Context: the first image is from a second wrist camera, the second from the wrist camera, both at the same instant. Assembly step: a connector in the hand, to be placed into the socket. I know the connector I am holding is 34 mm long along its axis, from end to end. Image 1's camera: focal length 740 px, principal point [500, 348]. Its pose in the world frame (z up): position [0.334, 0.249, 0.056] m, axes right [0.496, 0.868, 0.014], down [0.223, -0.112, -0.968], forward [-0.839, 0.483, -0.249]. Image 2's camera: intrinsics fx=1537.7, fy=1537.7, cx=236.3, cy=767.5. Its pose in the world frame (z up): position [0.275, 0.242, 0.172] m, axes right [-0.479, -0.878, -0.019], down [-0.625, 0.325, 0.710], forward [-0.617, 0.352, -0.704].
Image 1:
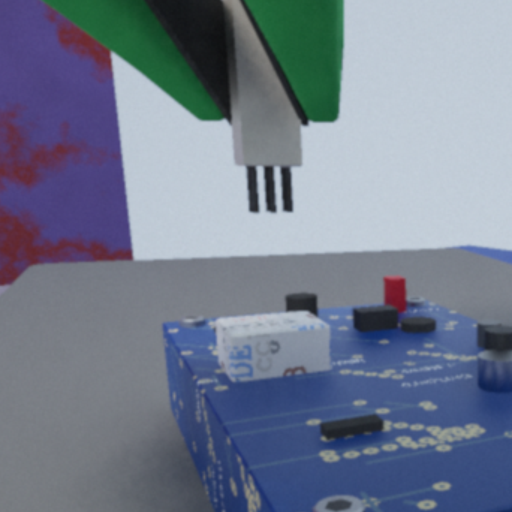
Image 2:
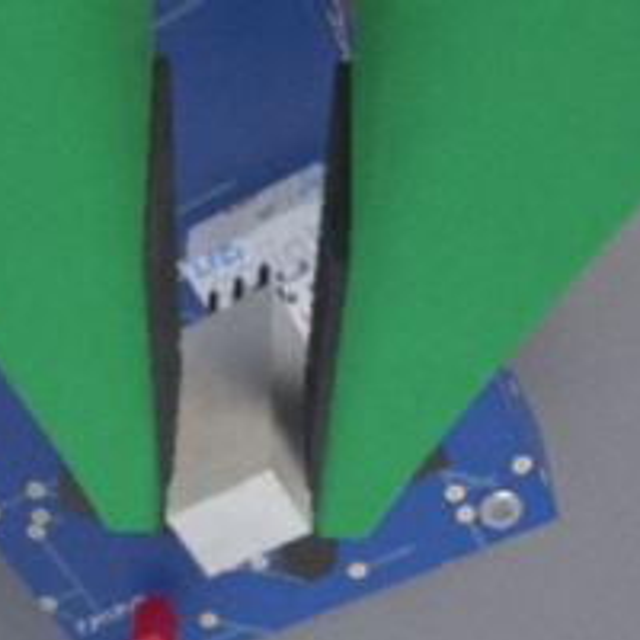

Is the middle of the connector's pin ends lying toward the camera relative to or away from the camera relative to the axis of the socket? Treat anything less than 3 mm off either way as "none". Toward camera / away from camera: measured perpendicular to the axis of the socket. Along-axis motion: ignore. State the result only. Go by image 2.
Toward

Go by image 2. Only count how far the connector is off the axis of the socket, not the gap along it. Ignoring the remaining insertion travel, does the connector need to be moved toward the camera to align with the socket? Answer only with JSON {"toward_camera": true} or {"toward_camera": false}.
{"toward_camera": false}

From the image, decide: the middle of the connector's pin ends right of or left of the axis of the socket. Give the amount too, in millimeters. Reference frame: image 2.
Left, 3.8 mm

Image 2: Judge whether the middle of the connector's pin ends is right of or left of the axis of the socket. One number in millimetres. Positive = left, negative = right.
3.8

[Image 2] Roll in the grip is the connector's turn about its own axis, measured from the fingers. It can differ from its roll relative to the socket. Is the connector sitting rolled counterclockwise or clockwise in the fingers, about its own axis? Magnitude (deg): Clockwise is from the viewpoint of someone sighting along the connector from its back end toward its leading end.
Counterclockwise, 32°

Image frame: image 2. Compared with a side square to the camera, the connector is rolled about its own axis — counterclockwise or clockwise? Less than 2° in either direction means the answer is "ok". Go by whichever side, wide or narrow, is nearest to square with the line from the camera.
Counterclockwise

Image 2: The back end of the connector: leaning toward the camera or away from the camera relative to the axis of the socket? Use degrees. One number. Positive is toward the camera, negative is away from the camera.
0

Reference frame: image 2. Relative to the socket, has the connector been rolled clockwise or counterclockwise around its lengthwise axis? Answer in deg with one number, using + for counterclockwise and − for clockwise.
2
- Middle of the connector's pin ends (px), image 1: [271, 212]
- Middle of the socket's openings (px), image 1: [271, 321]
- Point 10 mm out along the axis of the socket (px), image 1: [268, 263]
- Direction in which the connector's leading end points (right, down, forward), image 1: [-0.01, 0.97, 0.25]
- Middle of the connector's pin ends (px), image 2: [246, 293]
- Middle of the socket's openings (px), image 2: [286, 289]
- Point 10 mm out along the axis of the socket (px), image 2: [286, 339]
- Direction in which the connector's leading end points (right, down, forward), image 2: [0.02, -0.71, 0.70]
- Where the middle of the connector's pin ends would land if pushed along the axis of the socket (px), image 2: [249, 195]
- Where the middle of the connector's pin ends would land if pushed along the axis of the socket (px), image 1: [279, 335]
